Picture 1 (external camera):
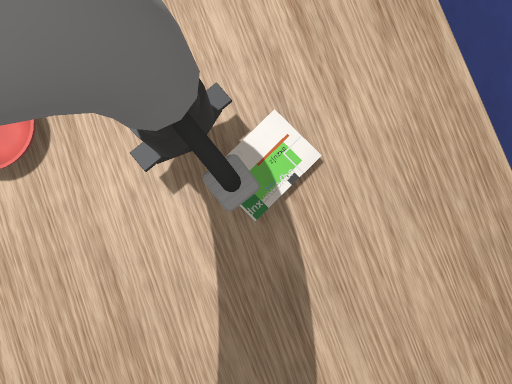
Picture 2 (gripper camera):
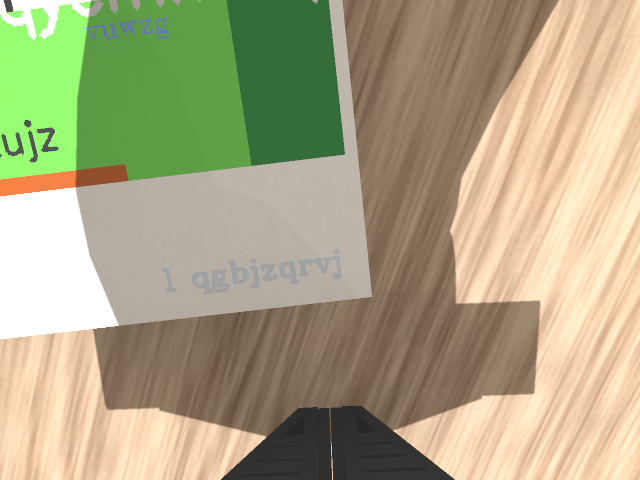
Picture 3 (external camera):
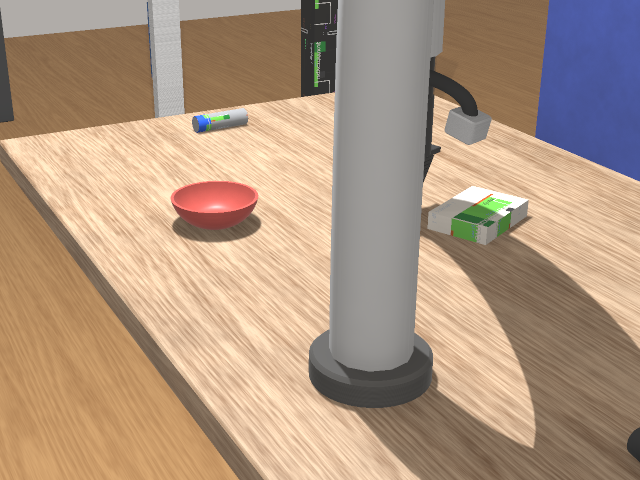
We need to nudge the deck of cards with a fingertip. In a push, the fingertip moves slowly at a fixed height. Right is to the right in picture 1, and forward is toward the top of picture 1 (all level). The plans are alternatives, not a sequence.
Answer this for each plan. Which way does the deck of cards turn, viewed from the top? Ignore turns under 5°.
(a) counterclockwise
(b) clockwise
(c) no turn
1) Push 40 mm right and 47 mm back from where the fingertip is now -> a
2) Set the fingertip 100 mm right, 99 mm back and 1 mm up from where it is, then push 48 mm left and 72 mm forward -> b
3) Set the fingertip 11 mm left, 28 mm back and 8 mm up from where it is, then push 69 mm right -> a
